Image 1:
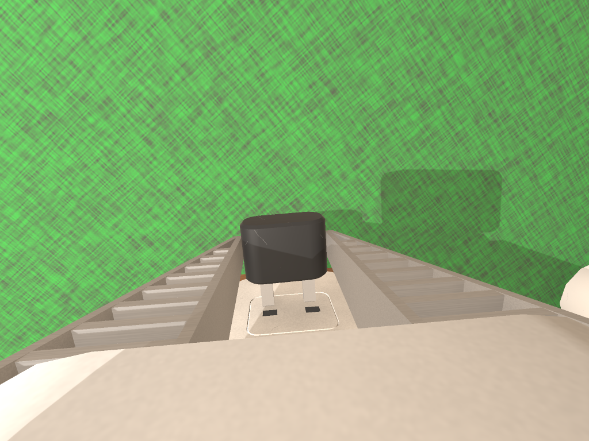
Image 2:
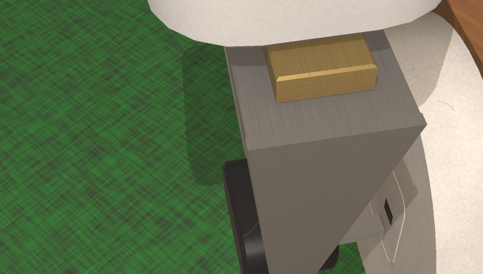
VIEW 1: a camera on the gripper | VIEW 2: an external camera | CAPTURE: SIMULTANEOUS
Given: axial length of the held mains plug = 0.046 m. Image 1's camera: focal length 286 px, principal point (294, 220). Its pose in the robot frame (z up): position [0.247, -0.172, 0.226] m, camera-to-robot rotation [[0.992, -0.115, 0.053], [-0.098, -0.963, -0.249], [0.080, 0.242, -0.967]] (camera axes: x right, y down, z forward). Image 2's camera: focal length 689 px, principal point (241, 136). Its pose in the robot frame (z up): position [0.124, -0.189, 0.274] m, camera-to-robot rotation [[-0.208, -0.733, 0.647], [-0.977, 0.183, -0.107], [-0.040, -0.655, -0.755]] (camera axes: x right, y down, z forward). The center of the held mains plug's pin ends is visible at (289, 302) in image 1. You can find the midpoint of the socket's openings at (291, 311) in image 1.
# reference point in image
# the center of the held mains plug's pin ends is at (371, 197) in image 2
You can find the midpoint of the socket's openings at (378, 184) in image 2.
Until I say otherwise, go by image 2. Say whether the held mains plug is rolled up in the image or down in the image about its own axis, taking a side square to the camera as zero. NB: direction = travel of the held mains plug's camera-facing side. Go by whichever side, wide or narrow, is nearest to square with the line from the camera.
Up
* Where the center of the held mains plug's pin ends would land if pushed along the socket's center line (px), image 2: (377, 196)
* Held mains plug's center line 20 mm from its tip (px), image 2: (312, 207)

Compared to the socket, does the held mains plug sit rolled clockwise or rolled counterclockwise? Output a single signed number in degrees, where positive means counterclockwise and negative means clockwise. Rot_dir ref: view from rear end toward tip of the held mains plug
0
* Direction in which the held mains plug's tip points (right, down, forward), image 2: [0.98, -0.16, 0.09]

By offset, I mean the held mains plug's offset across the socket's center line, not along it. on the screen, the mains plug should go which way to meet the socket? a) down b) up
b
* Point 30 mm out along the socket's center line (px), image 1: (288, 256)

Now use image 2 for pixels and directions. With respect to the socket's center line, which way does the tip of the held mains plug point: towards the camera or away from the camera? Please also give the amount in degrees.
Away, 1°

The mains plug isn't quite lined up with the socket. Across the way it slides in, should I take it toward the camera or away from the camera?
toward

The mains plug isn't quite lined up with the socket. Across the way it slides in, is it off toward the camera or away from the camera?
away
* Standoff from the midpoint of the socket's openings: 2 mm
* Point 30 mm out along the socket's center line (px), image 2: (287, 197)
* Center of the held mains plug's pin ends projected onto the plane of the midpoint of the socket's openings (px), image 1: (289, 305)
